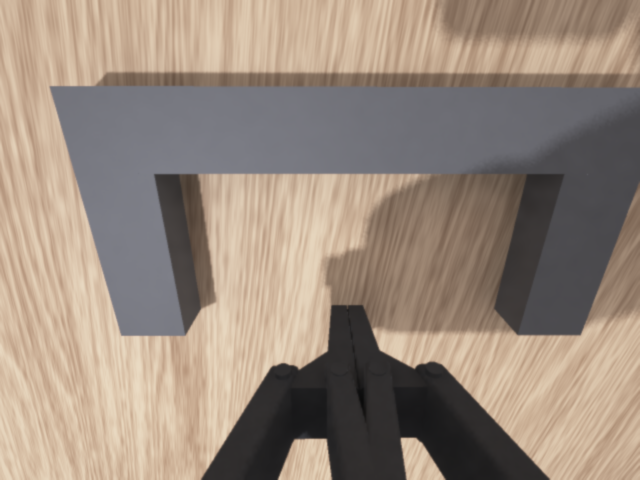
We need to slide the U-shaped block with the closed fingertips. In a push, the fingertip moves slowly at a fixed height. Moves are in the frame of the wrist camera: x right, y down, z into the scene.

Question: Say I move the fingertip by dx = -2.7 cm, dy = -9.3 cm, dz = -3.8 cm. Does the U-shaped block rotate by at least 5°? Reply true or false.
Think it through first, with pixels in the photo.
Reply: The push goes from [346, 326] to [256, 9].
In the photo, it goes mostly up.
The center of mass is at [355, 185].
The push's line passes left of the center of mass.
Pushing up, left of the center of mass, turns it clockwise.
Answer: true

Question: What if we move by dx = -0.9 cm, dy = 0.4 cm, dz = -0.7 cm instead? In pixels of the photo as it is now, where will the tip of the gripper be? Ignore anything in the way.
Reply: [322, 342]
